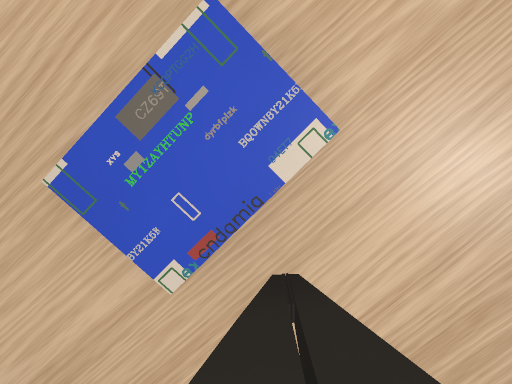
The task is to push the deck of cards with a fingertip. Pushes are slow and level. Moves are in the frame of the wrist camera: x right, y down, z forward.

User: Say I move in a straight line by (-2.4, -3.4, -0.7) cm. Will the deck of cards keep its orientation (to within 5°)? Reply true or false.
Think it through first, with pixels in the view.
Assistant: The push goes from (285, 280) to (221, 193).
In the view, it goes mostly up.
The center of mass is at (192, 153).
The push's line passes through the center of mass.
Pushing up, through the center of mass, slides it with almost no turn.
Answer: true

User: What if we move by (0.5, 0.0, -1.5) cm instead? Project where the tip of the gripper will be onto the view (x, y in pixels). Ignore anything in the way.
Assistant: (303, 291)
